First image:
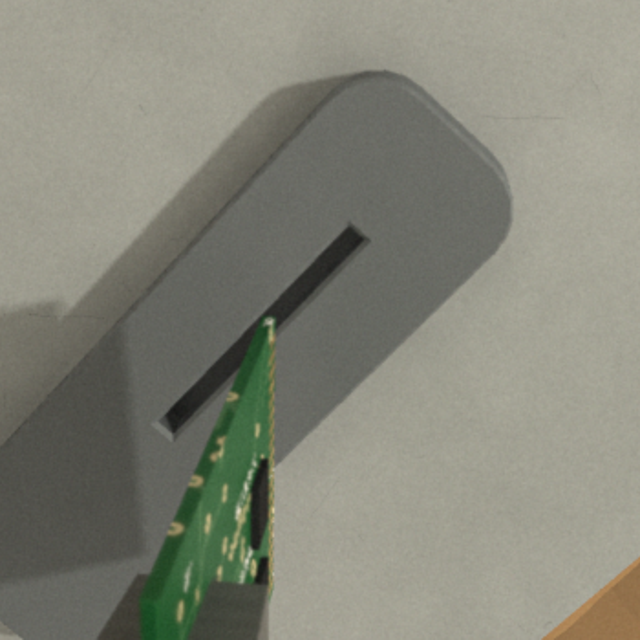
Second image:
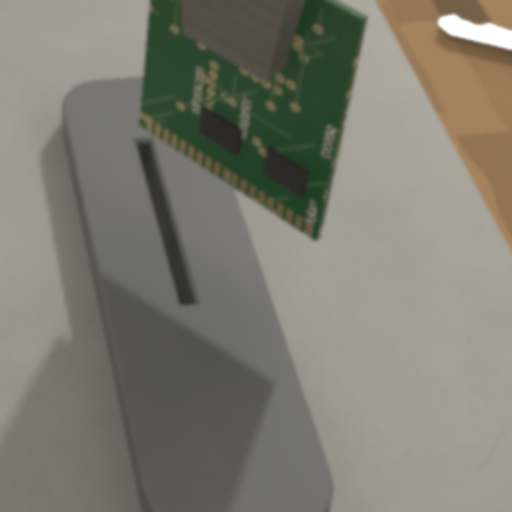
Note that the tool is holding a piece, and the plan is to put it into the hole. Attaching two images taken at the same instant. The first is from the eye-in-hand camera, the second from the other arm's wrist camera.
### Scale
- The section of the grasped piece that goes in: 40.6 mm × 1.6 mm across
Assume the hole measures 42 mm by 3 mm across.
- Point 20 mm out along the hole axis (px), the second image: (168, 145)
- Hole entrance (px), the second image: (163, 216)
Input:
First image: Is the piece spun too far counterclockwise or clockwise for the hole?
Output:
Counterclockwise
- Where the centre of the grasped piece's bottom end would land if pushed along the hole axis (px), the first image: (284, 405)
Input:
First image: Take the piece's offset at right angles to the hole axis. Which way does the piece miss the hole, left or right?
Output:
right
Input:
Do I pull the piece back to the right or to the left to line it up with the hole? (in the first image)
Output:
left
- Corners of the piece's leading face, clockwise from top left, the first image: (263, 316), (275, 317), (273, 586), (262, 585)
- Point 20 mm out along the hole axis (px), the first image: (232, 395)
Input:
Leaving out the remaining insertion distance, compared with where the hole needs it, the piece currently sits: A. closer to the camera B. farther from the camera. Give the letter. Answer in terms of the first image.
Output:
B
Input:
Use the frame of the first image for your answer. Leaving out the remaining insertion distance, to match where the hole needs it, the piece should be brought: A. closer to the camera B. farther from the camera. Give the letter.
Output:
A
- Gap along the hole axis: 15.4 mm
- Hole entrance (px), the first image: (257, 335)
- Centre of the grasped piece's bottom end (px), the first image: (268, 457)
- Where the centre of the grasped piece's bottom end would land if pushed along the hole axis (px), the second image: (220, 233)
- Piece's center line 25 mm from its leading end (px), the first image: (229, 575)
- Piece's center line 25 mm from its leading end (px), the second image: (238, 88)
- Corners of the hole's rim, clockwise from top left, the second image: (135, 141), (149, 139), (195, 302), (180, 303)
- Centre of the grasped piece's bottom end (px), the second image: (225, 179)
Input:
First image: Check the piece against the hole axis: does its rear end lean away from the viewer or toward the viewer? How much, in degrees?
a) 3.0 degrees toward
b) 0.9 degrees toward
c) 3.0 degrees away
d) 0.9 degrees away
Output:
c
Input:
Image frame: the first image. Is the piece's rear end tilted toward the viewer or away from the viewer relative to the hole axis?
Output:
Away
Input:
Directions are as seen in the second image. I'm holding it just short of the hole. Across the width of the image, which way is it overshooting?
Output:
To the right.
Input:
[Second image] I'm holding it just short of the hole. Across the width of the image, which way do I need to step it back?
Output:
To the left.
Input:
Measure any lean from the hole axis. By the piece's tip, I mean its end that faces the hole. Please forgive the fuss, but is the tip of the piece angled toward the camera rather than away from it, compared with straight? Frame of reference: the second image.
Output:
No
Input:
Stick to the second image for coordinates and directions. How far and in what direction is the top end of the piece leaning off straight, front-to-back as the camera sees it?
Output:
2.6° toward the camera
